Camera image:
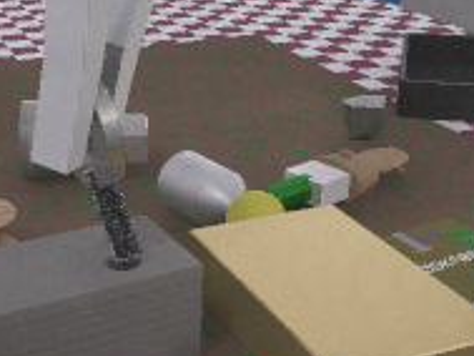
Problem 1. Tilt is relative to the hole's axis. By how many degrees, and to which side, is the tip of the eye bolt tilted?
17° to the right
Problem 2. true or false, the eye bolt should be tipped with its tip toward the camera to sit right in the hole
false
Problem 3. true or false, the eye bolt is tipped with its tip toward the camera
true
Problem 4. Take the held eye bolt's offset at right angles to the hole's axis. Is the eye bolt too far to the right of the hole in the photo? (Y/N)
Y
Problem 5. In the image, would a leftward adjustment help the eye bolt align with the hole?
Yes
